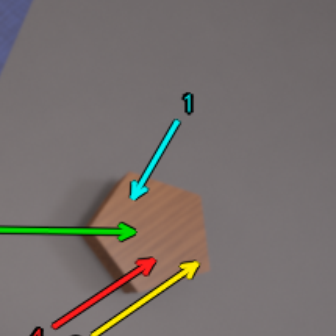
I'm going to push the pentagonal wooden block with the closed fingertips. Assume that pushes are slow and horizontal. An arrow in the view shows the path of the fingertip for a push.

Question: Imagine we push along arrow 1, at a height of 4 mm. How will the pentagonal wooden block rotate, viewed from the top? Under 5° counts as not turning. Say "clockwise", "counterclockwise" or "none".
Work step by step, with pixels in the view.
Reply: The push goes from [176, 122] to [133, 196].
In the view, it goes mostly down.
The center of mass is at [145, 233].
The push's line passes left of the center of mass.
Pushing down, left of the center of mass, turns it counterclockwise.
Answer: counterclockwise
